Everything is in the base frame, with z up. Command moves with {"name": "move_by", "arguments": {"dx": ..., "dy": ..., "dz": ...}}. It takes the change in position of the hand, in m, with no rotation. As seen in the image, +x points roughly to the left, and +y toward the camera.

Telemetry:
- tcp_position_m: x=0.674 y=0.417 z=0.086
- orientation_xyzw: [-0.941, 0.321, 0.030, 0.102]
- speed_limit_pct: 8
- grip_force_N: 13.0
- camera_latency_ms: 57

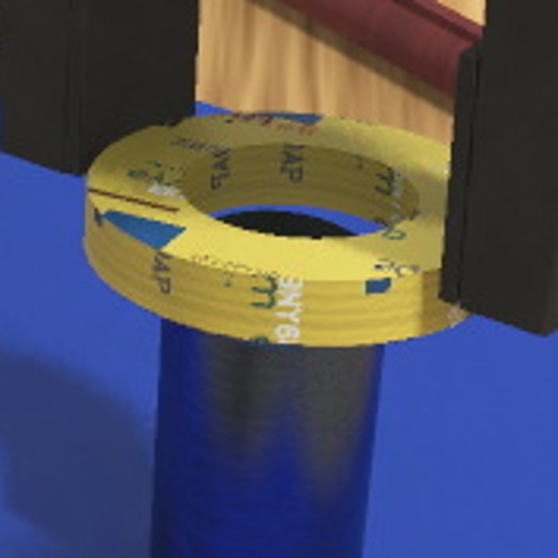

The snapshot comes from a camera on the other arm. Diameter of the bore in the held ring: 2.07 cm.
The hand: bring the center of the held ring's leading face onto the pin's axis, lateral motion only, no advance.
{"name": "move_by", "arguments": {"dx": 0.001, "dy": -0.002, "dz": 0.000}}
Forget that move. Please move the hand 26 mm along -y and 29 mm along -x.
{"name": "move_by", "arguments": {"dx": -0.029, "dy": -0.026, "dz": 0.000}}
